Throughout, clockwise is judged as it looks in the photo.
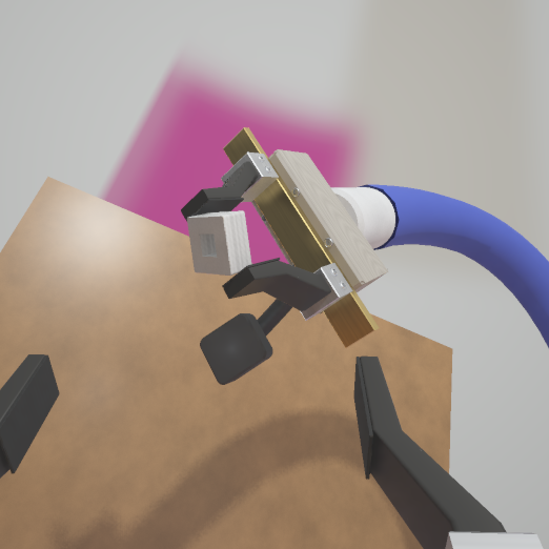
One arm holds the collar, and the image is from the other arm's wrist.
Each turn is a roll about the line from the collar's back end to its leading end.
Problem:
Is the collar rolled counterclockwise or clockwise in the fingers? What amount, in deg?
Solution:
clockwise, 32.0 degrees
